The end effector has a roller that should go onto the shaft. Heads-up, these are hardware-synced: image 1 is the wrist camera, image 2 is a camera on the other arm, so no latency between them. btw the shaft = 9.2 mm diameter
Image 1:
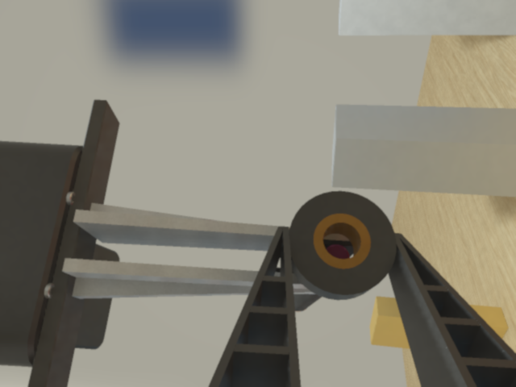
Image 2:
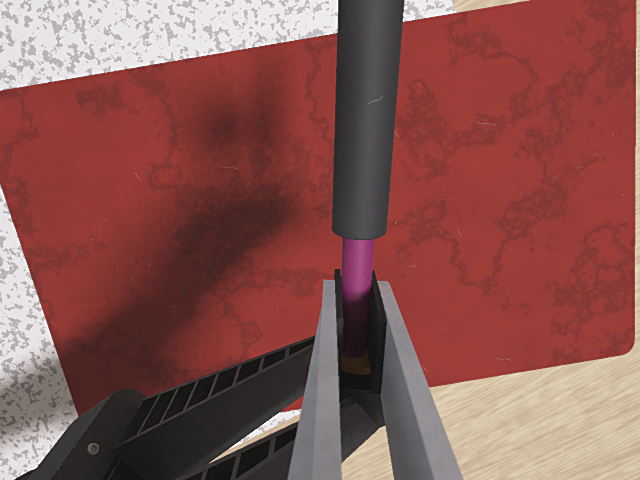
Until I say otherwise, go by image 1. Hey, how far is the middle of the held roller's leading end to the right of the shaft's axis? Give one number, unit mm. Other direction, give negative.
-1
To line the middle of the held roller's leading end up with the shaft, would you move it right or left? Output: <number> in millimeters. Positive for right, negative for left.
+1
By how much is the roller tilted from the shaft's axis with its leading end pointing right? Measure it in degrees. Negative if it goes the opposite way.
+3
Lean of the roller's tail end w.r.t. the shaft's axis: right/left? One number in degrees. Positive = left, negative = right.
+3
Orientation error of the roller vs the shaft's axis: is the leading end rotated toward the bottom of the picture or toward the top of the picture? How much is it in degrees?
down, 1°
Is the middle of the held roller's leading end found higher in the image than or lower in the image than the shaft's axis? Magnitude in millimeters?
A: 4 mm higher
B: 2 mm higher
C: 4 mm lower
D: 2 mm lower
B
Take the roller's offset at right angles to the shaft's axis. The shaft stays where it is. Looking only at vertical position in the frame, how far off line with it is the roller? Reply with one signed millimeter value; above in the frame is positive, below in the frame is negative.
+2 mm
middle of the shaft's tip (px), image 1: (337, 256)
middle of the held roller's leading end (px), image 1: (336, 250)
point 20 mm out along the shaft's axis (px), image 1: (349, 243)
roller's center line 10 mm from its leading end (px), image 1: (340, 243)
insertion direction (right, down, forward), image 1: [-0.02, 0.36, 0.93]
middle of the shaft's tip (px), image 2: (352, 350)
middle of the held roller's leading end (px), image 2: (358, 357)
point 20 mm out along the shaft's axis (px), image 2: (349, 400)
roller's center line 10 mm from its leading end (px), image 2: (357, 383)
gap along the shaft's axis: 2 mm
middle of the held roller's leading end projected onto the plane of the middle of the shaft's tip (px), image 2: (358, 352)
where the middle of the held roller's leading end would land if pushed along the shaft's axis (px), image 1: (335, 251)
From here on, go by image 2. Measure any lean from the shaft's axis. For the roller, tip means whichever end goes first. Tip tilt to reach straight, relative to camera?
3° toward the camera.
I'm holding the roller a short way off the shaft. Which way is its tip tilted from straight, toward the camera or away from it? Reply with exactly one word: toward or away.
away
